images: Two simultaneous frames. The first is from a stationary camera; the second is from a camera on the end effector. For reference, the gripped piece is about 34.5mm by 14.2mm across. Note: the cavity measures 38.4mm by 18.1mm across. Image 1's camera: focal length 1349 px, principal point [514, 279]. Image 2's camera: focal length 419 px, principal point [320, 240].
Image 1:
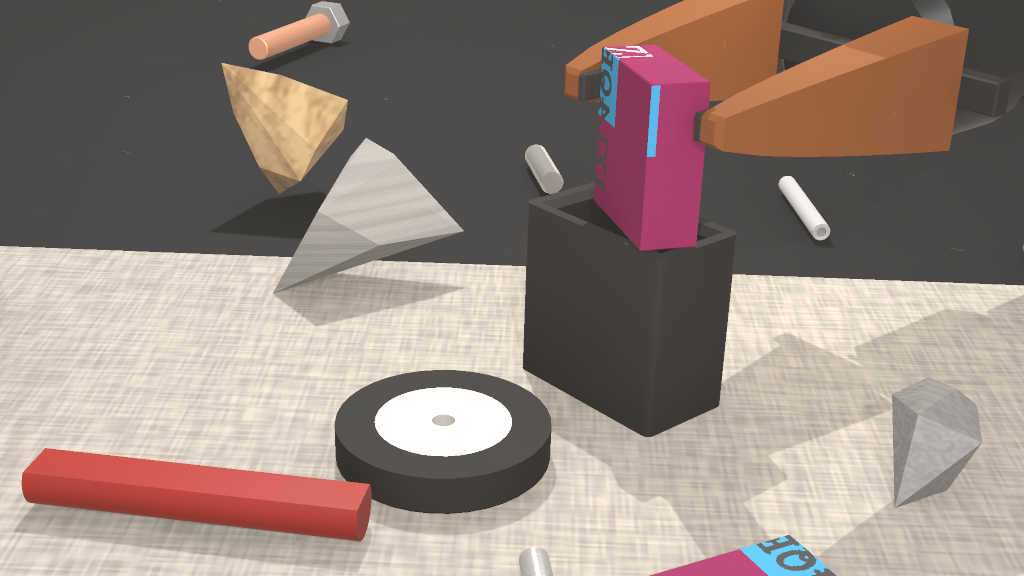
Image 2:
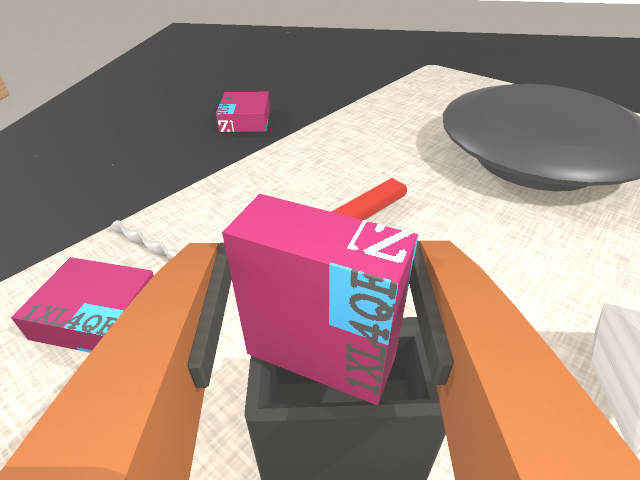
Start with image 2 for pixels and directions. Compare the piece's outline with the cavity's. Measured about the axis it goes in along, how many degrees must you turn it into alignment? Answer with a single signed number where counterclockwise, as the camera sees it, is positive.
+25.5 degrees
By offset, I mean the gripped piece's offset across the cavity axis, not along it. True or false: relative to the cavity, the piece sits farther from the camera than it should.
True
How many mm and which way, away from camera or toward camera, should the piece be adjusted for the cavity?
2 mm toward the camera.
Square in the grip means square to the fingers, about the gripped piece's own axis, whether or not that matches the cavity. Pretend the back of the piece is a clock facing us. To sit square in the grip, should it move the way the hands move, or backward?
It should move backward, 24.2°.
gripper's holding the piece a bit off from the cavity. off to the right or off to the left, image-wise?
to the left
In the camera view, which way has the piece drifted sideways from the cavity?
To the left
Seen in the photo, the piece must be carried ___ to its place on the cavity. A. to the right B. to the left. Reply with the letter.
A
